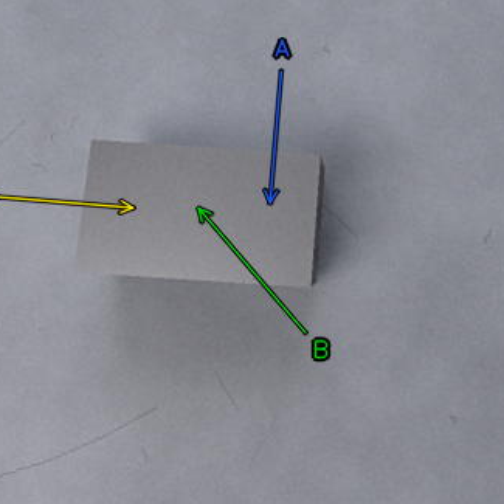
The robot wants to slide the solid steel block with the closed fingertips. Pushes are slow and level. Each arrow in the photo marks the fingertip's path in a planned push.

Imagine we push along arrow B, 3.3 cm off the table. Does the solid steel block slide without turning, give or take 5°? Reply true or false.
false
